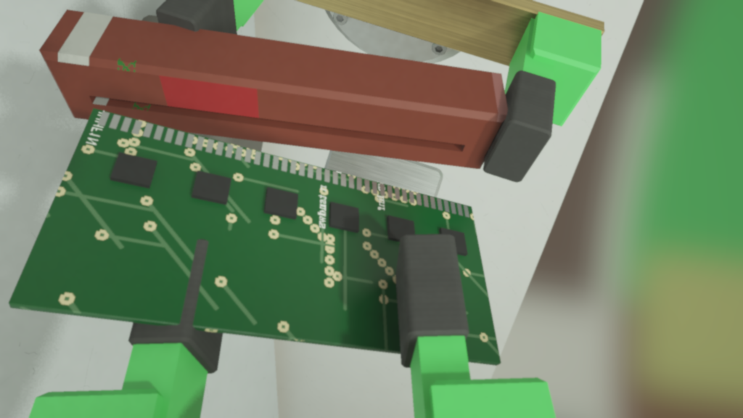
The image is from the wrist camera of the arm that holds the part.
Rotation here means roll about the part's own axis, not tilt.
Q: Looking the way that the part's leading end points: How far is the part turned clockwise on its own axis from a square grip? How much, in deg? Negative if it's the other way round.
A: 24
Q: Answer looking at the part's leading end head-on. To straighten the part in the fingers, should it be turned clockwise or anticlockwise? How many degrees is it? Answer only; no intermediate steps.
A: 24° clockwise
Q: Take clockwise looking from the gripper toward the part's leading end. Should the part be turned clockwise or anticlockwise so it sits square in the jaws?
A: Anticlockwise
